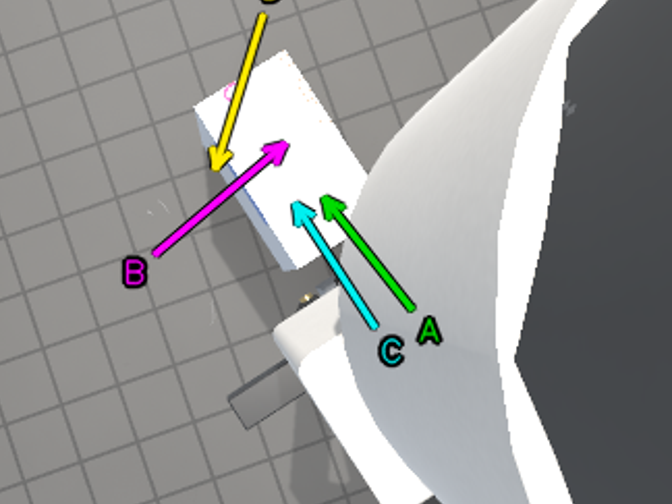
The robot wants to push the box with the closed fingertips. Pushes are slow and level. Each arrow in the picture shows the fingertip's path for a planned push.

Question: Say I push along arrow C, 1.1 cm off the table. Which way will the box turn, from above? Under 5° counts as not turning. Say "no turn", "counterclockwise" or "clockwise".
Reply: no turn

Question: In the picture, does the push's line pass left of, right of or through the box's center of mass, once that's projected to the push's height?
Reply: Through it

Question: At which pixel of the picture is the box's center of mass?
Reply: (284, 173)
